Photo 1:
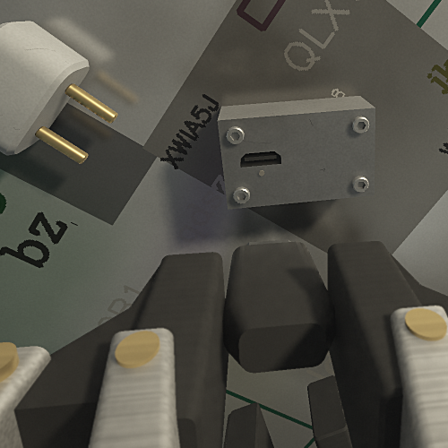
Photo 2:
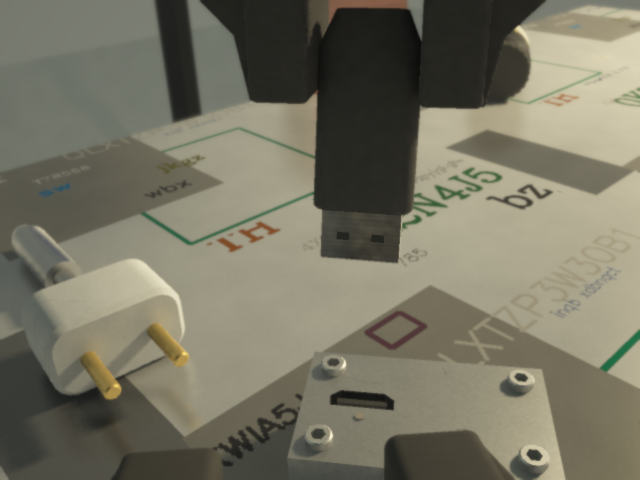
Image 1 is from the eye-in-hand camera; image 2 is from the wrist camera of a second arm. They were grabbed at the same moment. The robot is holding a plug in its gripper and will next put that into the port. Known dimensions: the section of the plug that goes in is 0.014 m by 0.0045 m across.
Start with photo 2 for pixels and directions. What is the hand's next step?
Swing the plug's rear end 3° left and 17° toward the camera, pivoting on its tip. Twist it 2° counterclockwise, as seen from its rear end. Shift the plug 7.7 mm away from the camera. Then guide it straight in.

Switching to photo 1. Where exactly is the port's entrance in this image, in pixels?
(260, 159)

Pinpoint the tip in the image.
(269, 249)

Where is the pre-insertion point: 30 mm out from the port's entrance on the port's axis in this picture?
(263, 199)

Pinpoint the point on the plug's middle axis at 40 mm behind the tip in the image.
(281, 337)

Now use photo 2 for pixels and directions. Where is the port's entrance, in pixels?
(361, 399)

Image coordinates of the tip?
(360, 257)

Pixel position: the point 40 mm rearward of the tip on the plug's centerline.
(372, 26)

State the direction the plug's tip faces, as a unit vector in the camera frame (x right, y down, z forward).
[-0.04, 0.97, 0.22]

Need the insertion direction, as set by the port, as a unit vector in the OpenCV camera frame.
[0.03, 0.87, 0.49]

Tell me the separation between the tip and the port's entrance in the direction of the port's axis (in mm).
41.8 mm

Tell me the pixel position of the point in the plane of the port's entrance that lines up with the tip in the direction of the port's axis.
(360, 425)

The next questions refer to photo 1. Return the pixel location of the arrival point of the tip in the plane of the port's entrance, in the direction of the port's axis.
(263, 178)
